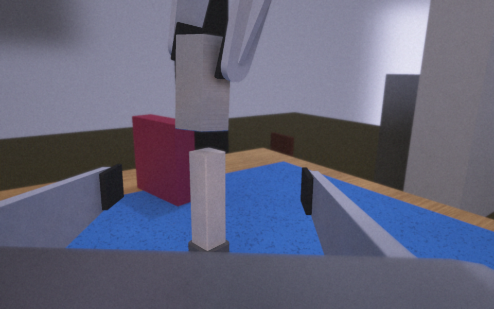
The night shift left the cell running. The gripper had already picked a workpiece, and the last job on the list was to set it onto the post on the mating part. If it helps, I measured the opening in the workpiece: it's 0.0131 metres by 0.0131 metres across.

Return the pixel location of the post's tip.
(207, 151)
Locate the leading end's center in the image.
(202, 128)
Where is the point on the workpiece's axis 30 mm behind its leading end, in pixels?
(204, 60)
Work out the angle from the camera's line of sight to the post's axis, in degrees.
76 degrees
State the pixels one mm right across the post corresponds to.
2.1
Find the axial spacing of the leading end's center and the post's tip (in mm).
11.8 mm
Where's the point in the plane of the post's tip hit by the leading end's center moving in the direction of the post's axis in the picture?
(203, 152)
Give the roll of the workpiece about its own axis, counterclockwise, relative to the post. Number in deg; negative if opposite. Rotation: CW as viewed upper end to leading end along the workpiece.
-12
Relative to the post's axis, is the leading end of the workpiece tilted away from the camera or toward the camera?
Toward
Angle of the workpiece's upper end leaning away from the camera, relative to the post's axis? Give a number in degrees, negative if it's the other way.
3
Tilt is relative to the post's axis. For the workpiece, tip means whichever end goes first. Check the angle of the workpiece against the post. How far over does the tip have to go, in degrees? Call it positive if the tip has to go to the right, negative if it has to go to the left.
+3°
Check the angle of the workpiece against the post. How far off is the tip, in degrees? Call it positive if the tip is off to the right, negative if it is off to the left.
-3°
